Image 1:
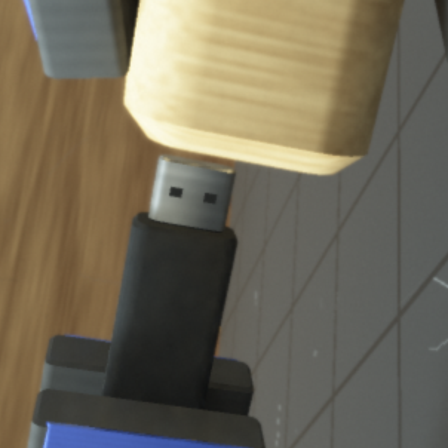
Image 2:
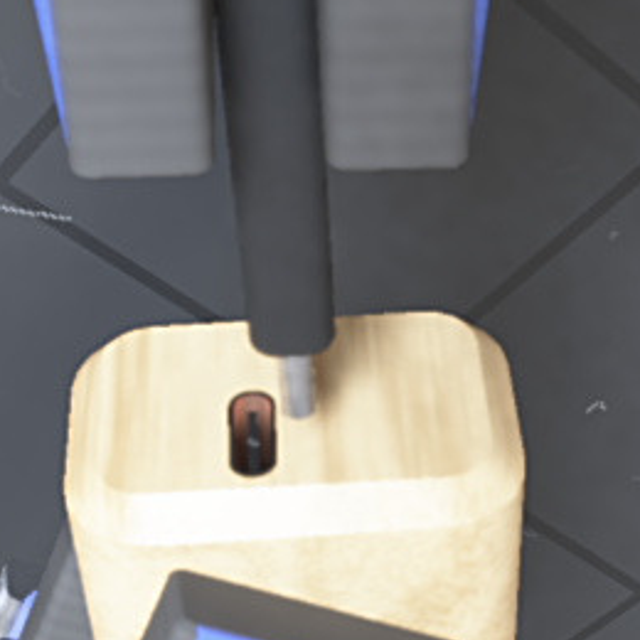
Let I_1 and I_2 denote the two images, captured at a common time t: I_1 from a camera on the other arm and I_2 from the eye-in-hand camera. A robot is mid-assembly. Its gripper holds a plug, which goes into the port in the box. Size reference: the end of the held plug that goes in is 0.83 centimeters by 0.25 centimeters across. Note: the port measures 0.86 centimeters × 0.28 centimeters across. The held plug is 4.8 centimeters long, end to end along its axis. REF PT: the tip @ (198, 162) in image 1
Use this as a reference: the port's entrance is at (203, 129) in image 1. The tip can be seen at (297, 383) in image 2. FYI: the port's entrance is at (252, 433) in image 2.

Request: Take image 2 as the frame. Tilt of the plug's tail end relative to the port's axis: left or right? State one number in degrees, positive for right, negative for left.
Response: -0.5
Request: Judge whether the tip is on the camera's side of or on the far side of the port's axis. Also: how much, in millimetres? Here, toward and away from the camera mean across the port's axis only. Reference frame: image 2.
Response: 0 mm
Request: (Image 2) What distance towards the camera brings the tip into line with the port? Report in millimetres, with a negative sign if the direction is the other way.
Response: 0
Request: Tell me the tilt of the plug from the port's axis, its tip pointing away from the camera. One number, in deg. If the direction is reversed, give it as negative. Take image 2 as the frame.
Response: 0.0
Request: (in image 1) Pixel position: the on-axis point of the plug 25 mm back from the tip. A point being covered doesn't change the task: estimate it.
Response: (157, 376)
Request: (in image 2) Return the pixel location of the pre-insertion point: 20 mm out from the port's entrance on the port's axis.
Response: (230, 207)
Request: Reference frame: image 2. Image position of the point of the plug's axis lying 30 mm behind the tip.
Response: (266, 3)
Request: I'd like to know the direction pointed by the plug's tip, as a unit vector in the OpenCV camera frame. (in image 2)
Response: [0.03, 0.69, 0.72]
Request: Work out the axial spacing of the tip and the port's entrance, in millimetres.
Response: 4 mm
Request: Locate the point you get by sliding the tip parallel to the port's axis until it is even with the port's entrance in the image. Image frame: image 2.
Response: (300, 426)
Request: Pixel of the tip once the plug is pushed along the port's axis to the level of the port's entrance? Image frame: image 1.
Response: (205, 123)
